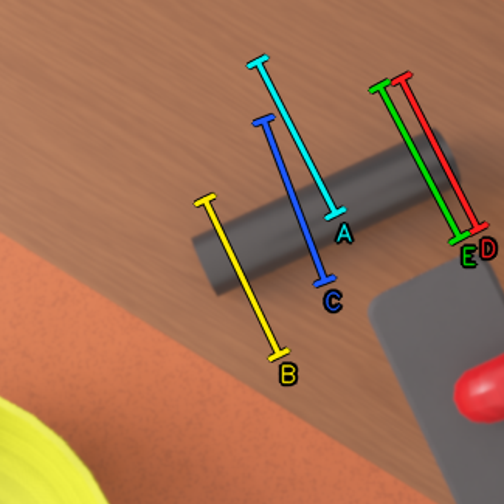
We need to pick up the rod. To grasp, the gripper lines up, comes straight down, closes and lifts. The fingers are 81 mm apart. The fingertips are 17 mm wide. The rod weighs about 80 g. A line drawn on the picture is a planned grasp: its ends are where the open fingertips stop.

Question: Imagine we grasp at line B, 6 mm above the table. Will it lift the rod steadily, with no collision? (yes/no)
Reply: yes
